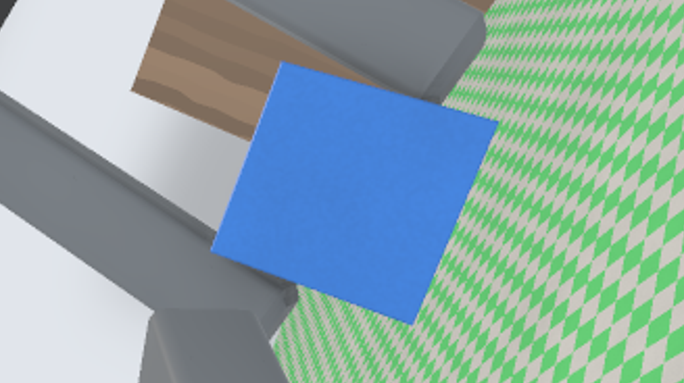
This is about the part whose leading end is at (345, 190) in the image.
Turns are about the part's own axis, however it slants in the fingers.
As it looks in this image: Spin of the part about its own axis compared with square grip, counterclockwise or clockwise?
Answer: Counterclockwise

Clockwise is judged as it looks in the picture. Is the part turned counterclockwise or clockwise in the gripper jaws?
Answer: Counterclockwise

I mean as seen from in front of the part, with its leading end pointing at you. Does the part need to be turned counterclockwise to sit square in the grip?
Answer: No
